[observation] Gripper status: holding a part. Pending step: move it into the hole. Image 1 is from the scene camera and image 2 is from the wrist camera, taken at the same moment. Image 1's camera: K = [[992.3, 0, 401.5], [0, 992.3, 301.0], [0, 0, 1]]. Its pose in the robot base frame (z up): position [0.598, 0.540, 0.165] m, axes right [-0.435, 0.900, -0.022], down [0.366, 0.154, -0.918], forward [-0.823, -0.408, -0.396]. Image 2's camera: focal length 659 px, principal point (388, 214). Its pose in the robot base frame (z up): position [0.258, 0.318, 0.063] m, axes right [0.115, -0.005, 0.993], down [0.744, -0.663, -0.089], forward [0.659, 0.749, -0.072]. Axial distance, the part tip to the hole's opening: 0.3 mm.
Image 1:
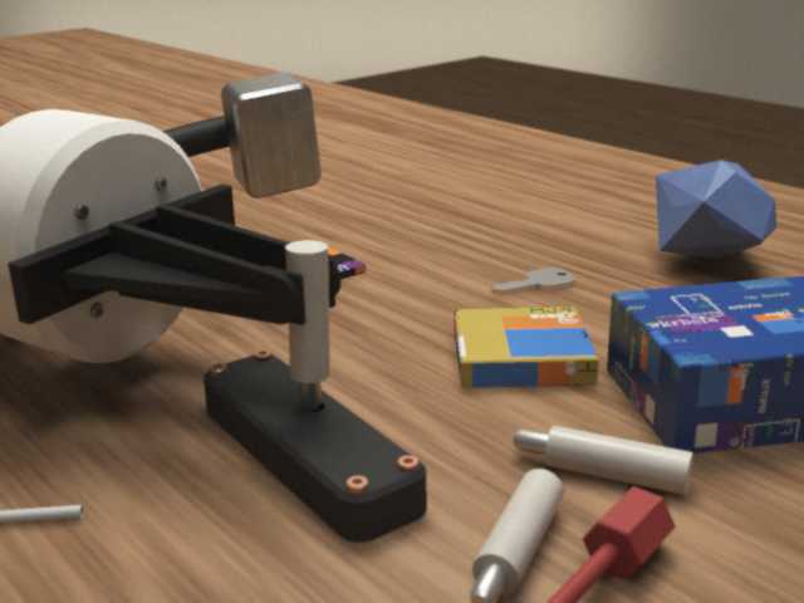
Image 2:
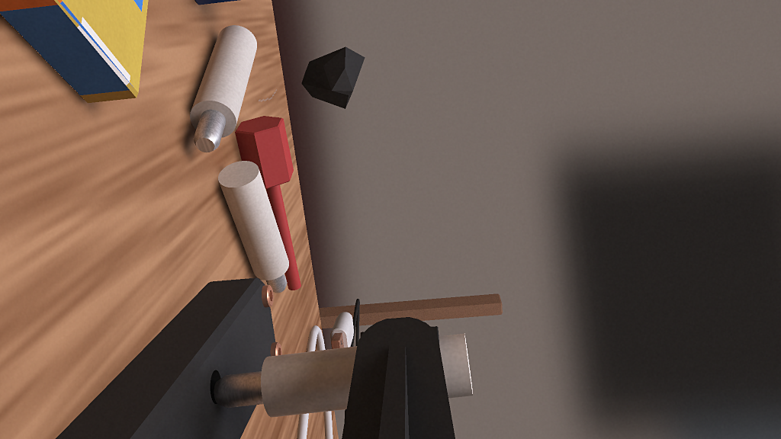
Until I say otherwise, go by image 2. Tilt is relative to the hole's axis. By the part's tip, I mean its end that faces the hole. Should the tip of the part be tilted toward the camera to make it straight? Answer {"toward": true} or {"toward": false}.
{"toward": true}
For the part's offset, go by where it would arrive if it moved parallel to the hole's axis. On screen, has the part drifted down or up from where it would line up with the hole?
Down
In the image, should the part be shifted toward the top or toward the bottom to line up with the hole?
Toward the top
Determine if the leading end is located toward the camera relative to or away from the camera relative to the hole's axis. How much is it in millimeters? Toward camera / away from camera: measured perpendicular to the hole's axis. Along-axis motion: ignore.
1 mm away
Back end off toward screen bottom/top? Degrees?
Toward screen top, 2°
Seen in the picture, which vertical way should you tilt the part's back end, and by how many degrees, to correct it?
Down, 2°
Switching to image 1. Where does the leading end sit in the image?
(311, 407)
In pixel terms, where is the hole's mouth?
(314, 406)
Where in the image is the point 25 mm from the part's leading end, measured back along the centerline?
(309, 331)
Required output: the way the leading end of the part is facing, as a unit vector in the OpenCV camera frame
[-0.01, 0.93, 0.35]
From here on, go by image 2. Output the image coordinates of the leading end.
(218, 392)
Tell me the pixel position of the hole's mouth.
(215, 386)
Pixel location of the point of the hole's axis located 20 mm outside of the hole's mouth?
(312, 379)
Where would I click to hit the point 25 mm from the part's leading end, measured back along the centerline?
(337, 379)
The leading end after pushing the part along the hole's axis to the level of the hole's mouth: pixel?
(217, 392)
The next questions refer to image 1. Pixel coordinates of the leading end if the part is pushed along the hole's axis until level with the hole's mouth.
(311, 408)
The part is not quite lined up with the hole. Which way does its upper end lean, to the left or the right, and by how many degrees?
To the right, 2°
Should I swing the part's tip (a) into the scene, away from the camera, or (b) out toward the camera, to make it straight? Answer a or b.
a
